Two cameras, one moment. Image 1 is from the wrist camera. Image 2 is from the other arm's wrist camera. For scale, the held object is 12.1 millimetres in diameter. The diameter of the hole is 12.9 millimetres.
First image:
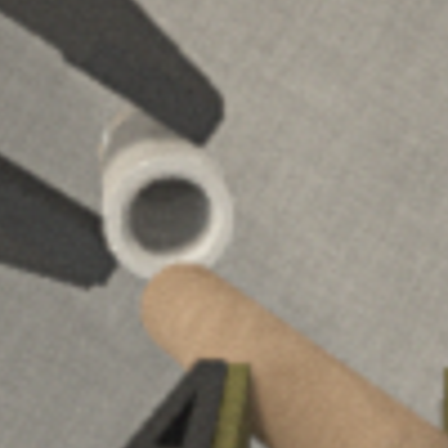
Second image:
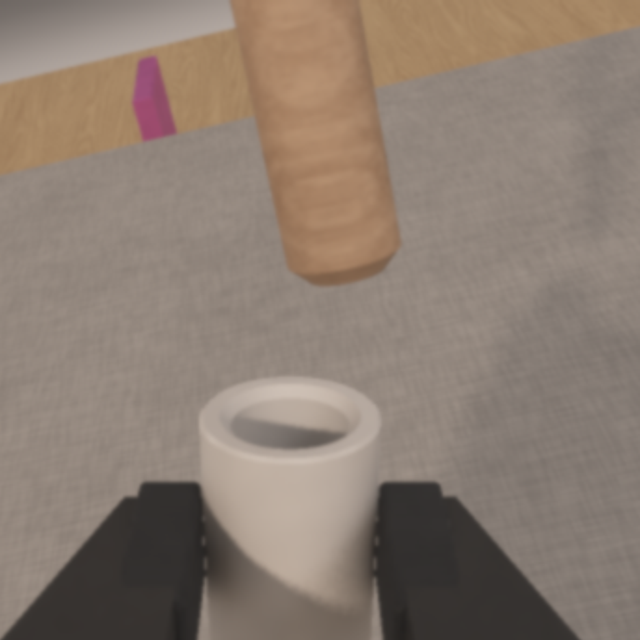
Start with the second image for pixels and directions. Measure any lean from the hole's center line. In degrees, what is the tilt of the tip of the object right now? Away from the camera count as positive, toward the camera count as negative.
-7°
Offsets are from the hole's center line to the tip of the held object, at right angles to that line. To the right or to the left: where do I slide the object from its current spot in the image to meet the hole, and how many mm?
To the left, 5.9 mm
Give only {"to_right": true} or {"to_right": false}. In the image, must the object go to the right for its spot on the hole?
{"to_right": false}
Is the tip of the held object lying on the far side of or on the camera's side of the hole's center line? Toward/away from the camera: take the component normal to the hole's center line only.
far side
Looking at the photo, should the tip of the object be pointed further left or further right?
It should be pointed further left.
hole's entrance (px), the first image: [171, 219]
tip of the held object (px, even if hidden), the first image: [178, 301]
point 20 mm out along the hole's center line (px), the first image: [181, 263]
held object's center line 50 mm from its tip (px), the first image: [320, 418]
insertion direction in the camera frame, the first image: [-0.19, -0.13, 0.97]
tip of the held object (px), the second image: [347, 273]
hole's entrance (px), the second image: [290, 415]
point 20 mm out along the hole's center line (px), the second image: [290, 235]
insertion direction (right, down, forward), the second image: [0.00, 0.83, 0.56]
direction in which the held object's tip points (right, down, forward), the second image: [0.21, 0.87, 0.44]
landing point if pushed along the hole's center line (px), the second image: [344, 396]
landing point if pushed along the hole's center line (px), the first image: [171, 267]
